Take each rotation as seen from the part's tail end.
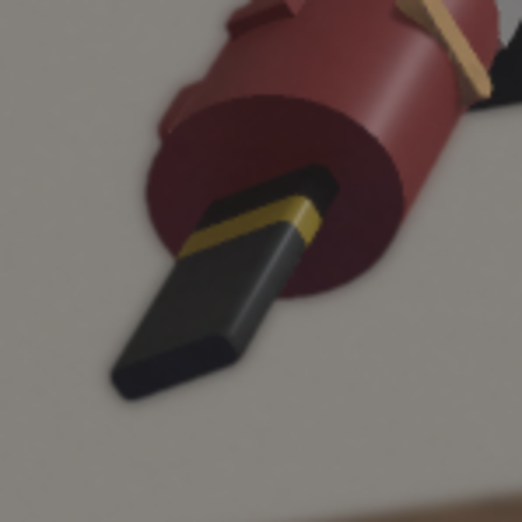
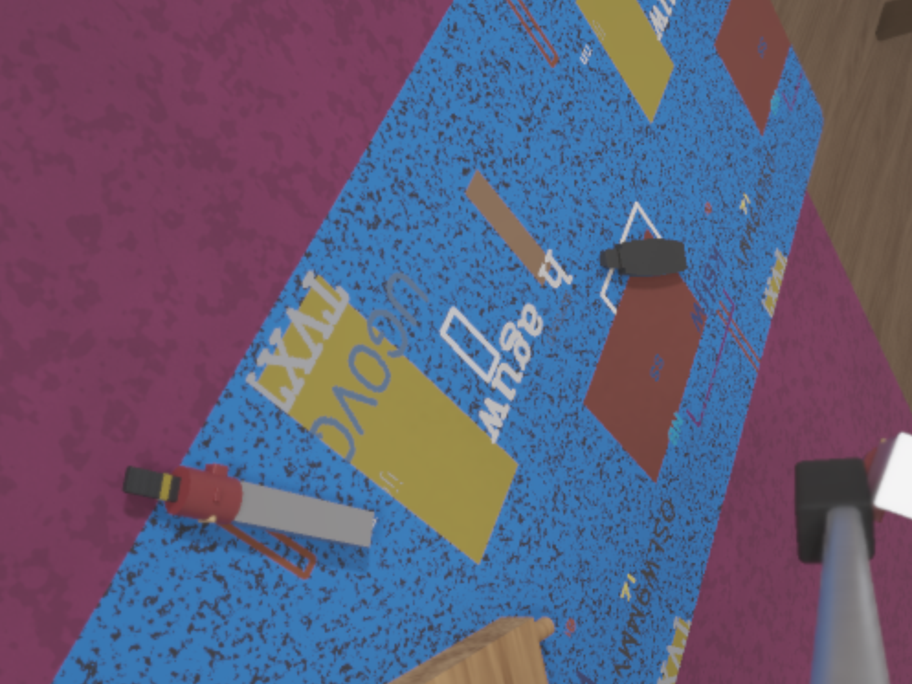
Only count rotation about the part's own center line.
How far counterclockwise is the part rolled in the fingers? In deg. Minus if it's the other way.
-23
